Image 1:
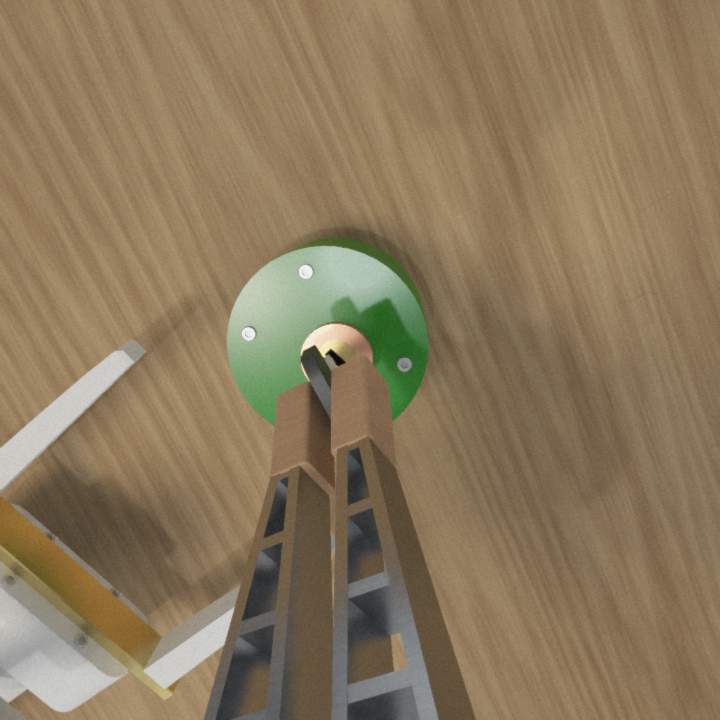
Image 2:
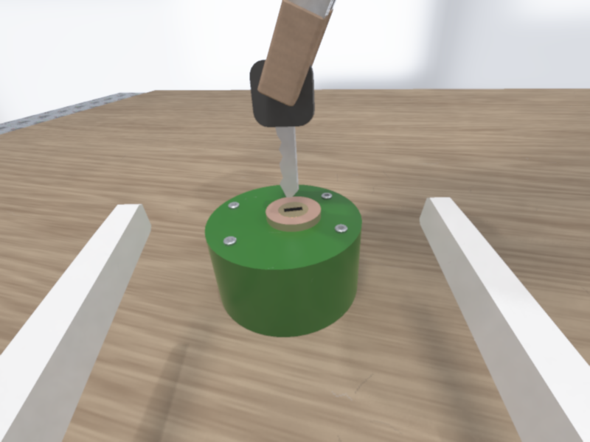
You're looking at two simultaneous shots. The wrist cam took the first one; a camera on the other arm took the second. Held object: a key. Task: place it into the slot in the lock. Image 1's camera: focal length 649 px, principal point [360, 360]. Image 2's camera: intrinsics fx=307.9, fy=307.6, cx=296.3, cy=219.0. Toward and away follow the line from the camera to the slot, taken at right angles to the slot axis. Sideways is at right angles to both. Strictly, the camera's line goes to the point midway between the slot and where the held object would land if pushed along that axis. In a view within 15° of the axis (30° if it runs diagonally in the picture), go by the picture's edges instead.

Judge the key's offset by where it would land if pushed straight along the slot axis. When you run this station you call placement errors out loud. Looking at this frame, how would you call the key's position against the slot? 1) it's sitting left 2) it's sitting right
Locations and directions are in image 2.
1
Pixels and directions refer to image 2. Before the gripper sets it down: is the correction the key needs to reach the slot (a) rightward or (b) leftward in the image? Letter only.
a
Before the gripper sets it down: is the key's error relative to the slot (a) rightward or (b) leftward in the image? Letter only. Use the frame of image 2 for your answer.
b
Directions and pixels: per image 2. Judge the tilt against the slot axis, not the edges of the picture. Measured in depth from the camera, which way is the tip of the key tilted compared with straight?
Toward the camera
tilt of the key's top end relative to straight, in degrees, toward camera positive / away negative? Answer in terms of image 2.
-8°
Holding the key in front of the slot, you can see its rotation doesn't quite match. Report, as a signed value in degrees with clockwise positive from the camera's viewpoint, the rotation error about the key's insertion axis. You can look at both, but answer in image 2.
+19 degrees
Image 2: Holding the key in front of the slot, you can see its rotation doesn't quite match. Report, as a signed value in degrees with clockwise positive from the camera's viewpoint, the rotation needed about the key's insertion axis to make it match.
-19 degrees
